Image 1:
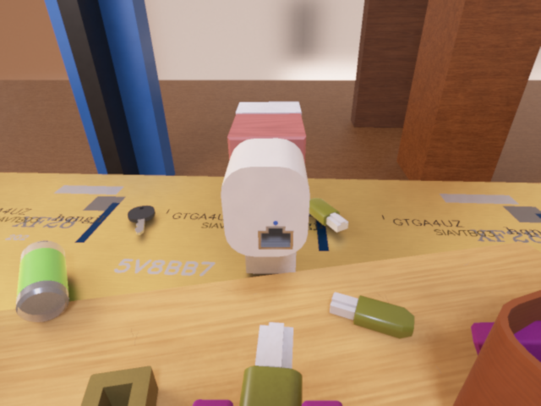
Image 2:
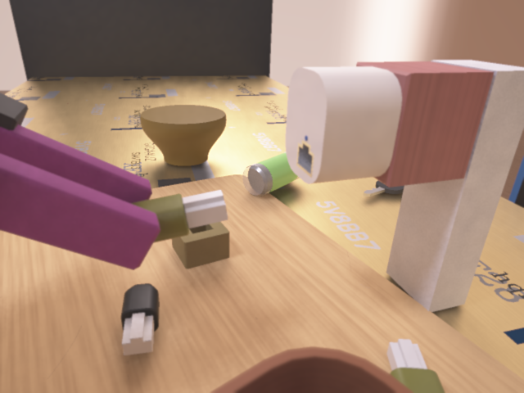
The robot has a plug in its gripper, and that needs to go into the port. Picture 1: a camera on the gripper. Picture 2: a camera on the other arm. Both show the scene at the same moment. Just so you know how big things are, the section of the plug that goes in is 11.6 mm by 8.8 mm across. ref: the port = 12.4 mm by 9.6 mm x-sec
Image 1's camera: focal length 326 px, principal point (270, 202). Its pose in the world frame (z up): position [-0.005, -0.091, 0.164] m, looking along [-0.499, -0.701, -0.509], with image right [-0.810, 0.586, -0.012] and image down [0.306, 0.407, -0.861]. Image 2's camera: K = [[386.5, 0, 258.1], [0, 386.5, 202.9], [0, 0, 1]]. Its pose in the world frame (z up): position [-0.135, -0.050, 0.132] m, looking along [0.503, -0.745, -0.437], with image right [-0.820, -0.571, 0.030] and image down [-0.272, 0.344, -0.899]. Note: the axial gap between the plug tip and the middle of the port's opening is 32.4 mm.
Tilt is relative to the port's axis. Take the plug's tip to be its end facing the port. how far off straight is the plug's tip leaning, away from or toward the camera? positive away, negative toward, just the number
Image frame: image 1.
-8°

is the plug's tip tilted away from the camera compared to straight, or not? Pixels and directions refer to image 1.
no

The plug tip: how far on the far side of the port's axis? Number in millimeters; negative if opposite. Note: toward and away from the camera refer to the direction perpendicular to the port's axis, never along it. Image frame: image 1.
15
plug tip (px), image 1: (276, 330)
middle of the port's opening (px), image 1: (275, 240)
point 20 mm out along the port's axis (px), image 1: (275, 273)
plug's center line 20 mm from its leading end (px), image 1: (271, 391)
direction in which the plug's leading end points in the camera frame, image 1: [0.09, -0.62, 0.78]
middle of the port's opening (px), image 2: (304, 159)
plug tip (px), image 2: (224, 205)
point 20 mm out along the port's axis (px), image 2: (256, 164)
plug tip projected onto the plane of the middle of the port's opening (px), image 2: (302, 196)
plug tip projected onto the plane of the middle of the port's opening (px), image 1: (276, 268)

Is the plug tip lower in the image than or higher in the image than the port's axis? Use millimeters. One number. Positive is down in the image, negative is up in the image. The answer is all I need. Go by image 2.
14

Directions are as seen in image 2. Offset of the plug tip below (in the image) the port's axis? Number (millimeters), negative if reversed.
14
